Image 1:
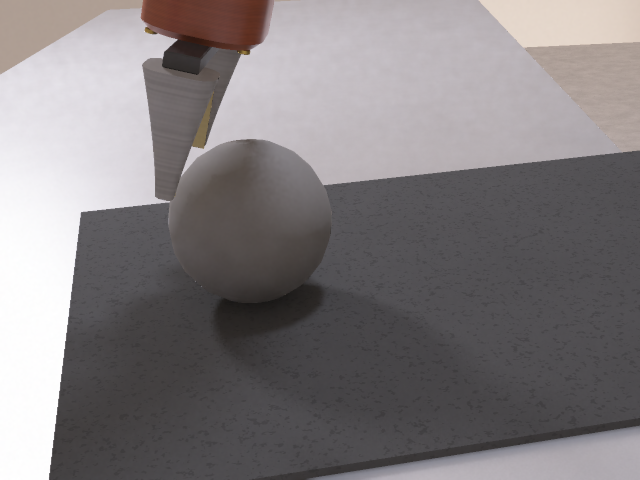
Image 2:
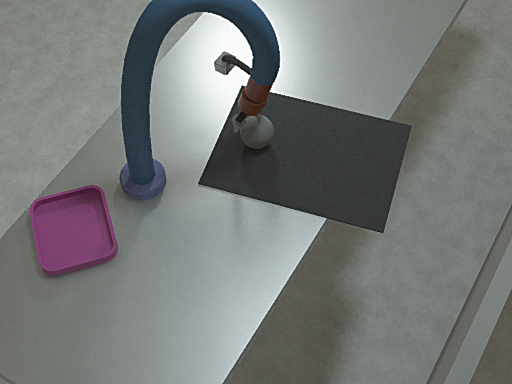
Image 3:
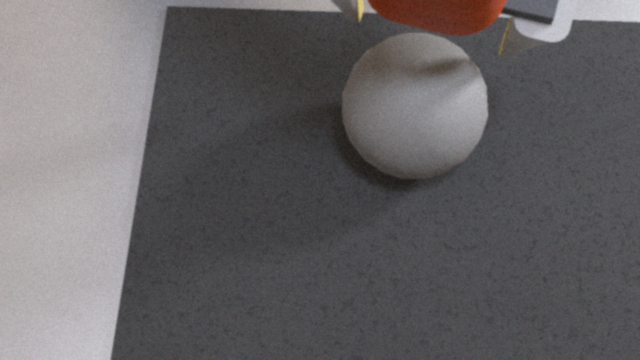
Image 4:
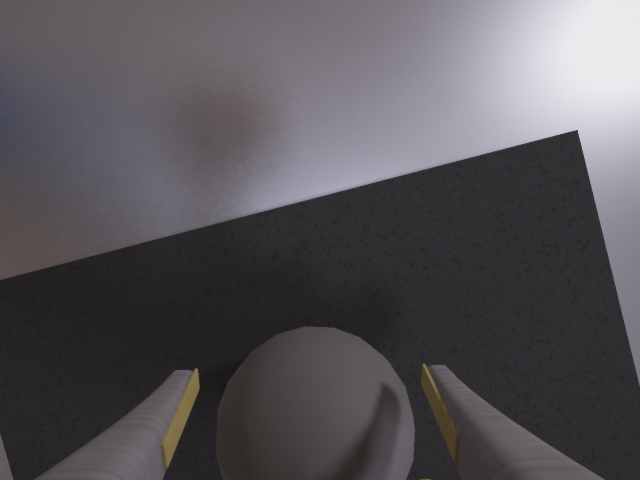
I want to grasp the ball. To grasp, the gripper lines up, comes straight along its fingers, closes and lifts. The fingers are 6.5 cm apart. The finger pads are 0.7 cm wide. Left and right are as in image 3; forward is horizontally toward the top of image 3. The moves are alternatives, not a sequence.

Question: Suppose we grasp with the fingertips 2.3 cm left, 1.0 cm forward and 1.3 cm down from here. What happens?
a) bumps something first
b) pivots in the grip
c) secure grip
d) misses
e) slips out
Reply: a

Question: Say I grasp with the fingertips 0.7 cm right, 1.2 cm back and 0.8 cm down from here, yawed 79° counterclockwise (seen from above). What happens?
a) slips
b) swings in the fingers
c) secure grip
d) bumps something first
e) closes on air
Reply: d
